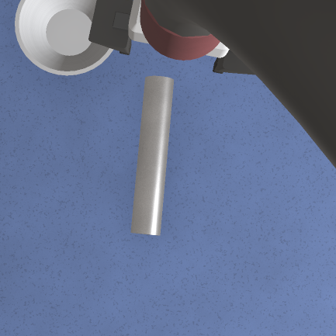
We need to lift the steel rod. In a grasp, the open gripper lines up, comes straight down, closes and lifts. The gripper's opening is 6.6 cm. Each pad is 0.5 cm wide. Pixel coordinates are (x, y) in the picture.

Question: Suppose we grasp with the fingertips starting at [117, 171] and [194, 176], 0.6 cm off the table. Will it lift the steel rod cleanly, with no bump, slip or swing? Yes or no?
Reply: Yes
